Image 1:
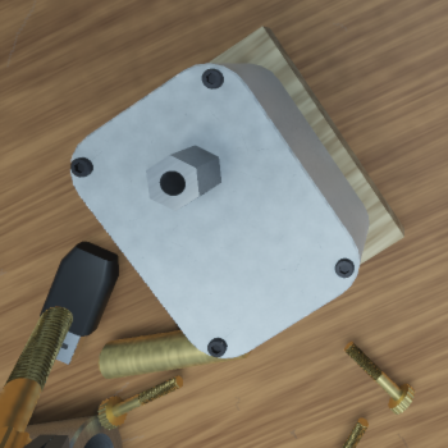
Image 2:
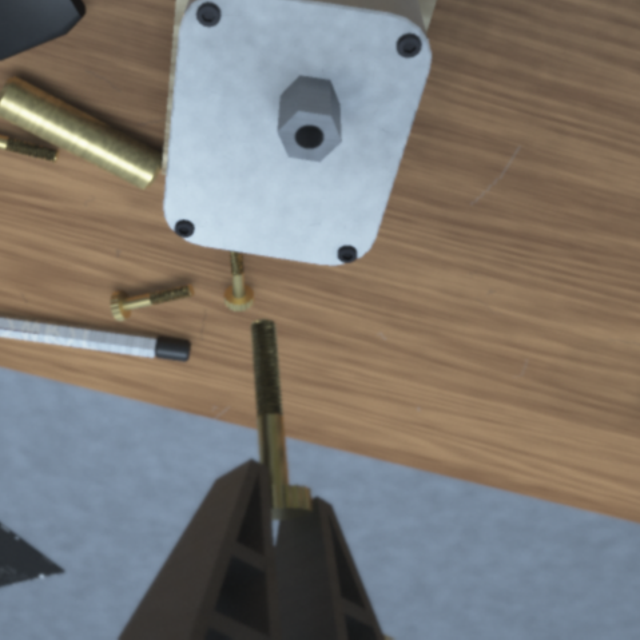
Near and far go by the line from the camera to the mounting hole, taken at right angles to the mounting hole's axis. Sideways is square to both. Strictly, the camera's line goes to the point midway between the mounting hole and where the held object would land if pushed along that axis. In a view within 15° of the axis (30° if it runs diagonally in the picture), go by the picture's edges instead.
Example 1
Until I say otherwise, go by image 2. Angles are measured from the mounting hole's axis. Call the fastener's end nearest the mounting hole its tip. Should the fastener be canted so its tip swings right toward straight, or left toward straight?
Right

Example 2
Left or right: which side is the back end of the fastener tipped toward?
Right

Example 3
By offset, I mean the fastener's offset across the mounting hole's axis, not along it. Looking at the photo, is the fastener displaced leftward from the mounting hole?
Yes

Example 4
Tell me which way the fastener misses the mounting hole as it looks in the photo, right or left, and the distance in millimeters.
Left, 6.2 millimeters

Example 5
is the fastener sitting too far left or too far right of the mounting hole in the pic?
too far left

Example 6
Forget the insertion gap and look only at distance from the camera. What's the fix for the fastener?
Move it toward the camera.

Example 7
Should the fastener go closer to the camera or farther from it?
Closer

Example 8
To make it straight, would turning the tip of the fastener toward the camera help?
No
